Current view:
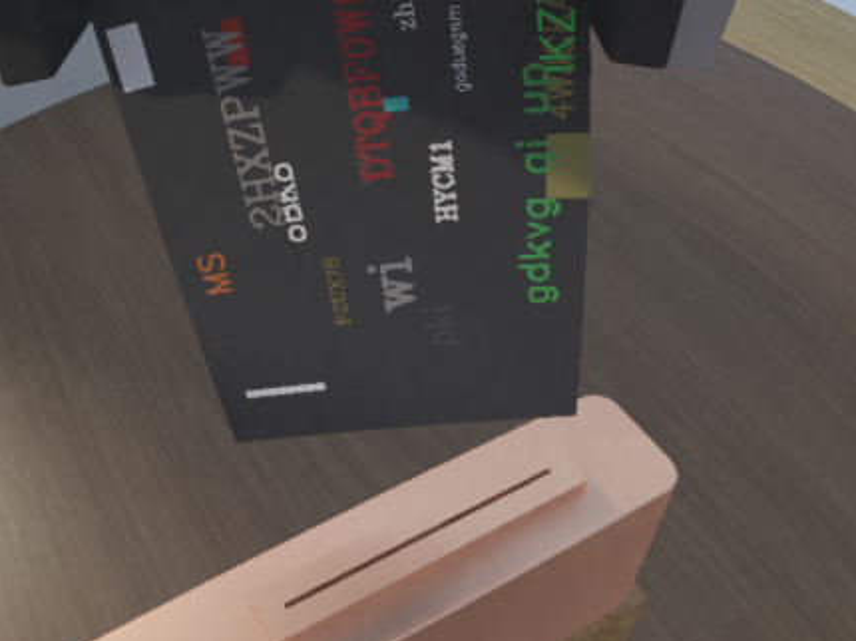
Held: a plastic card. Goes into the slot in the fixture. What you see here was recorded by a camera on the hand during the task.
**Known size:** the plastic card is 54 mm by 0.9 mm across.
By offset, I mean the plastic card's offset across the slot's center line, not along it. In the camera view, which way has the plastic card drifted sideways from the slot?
To the left
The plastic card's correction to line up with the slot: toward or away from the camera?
Toward
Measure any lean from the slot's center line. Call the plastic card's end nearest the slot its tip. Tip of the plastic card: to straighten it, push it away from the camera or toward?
Away
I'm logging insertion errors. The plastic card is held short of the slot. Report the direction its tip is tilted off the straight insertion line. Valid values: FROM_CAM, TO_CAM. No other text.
TO_CAM
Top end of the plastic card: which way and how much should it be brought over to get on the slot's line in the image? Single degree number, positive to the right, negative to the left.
4°
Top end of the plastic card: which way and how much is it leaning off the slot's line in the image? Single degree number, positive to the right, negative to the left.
-4°
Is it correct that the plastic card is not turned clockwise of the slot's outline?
No
